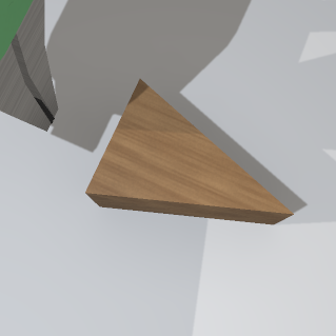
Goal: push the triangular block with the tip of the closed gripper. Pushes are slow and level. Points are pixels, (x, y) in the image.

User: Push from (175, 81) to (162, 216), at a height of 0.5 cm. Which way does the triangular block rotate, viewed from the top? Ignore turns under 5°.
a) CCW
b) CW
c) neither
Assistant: a
